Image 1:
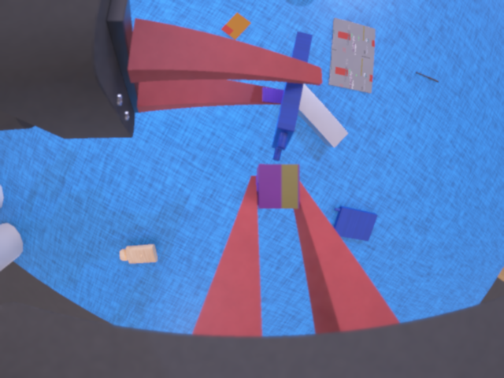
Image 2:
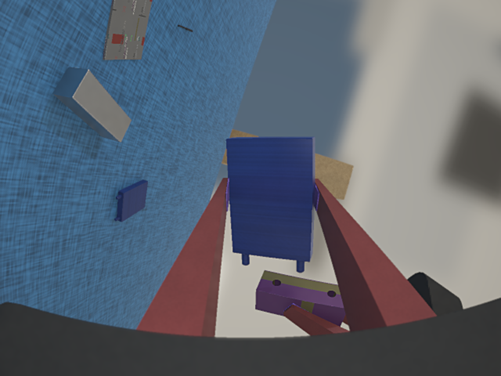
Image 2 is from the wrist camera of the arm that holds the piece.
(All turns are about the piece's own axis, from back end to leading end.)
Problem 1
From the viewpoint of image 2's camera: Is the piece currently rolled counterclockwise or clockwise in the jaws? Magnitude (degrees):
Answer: clockwise, 20 degrees
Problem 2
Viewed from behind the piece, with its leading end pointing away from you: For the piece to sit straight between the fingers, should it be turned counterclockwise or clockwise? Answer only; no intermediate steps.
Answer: counterclockwise
